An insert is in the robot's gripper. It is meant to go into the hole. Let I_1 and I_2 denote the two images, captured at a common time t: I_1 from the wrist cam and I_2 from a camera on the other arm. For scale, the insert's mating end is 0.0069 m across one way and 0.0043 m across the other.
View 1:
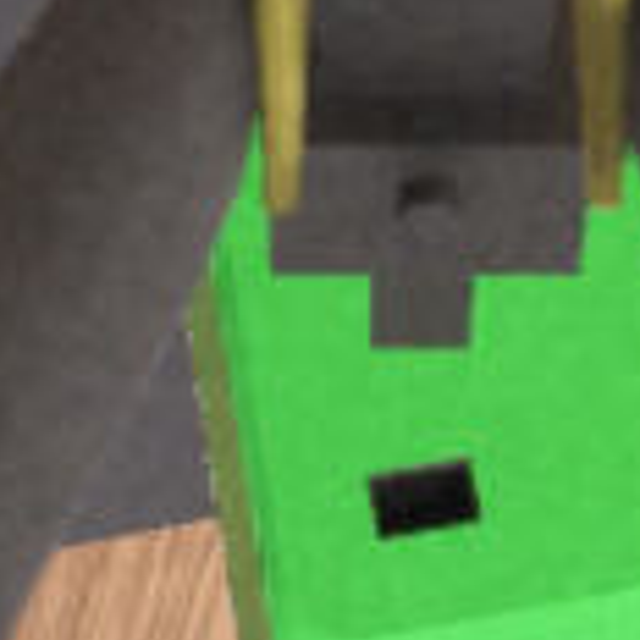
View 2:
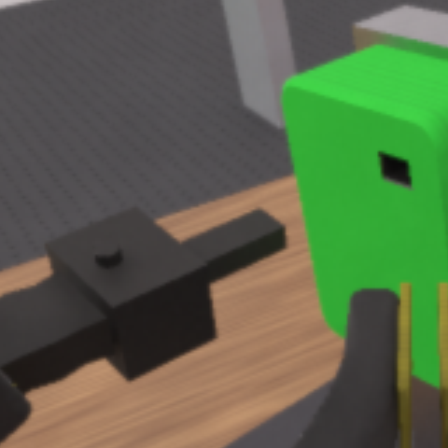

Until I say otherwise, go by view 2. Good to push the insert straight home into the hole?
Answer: No. Roll the insert 10.4° counterclockwise, as seen from its rear end. Then slide it straight in.
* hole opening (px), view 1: x=424, y=498
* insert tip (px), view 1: x=419, y=324
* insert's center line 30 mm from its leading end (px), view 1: x=429, y=74
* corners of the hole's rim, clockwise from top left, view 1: x=370, y=478, x=465, y=461, x=477, y=517, x=381, y=535
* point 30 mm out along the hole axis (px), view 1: x=419, y=292
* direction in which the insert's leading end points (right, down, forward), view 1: [-0.04, 0.65, 0.76]
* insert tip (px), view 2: x=274, y=227
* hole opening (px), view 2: x=395, y=170
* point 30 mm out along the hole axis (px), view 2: x=252, y=237
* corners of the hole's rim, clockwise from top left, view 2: x=379, y=152, x=407, y=162, x=410, y=187, x=383, y=177
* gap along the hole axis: 25.9 mm
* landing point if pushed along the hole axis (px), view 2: x=395, y=169
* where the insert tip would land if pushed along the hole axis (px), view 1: x=423, y=499
